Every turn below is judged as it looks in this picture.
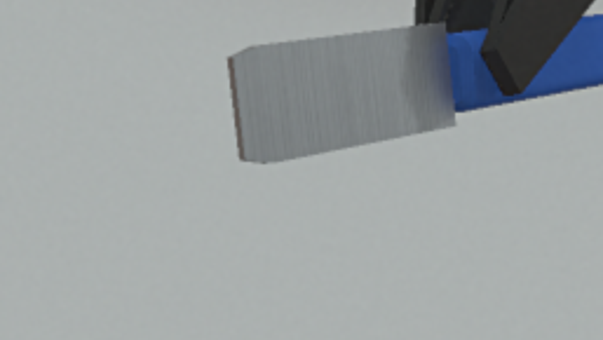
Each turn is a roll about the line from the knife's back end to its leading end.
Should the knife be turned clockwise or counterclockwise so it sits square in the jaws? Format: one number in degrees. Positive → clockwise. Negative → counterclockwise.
-4.4
